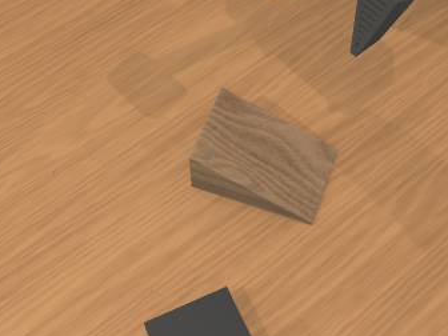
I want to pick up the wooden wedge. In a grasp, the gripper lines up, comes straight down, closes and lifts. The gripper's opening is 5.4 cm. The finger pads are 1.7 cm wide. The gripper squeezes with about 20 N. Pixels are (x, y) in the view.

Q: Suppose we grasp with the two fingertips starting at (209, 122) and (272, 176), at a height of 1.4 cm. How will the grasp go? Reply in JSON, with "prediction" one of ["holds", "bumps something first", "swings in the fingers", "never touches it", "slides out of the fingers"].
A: {"prediction": "bumps something first"}
